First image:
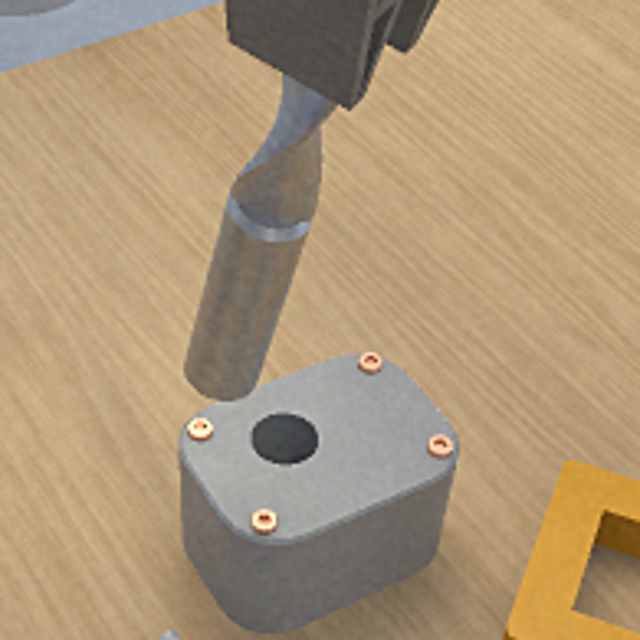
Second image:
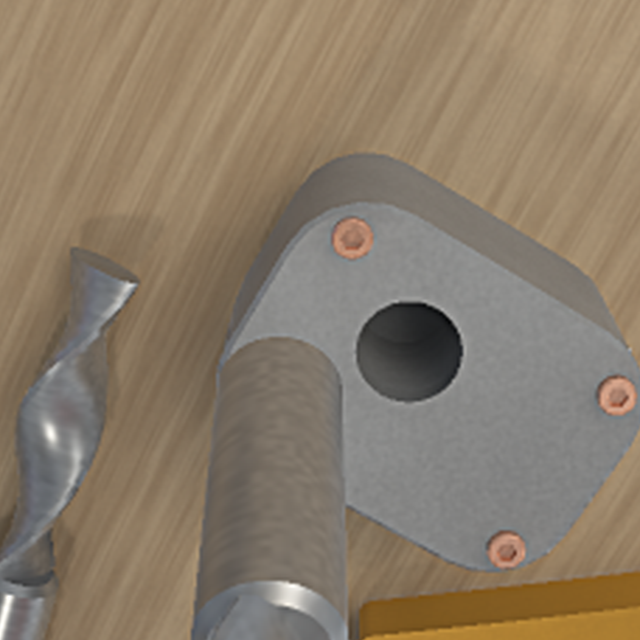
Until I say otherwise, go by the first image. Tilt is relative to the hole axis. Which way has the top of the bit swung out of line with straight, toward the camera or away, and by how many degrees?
Toward the camera, 4°
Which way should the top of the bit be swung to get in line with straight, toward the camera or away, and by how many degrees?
Away from the camera, 4°
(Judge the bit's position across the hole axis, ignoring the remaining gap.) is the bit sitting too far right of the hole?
no
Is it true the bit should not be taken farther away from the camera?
No
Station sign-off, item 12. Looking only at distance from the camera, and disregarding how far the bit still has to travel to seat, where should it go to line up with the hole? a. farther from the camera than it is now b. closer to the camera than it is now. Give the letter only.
a
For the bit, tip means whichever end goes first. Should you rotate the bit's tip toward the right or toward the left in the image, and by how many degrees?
Toward the right, 11°
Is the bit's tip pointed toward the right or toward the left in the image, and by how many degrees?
Toward the left, 11°
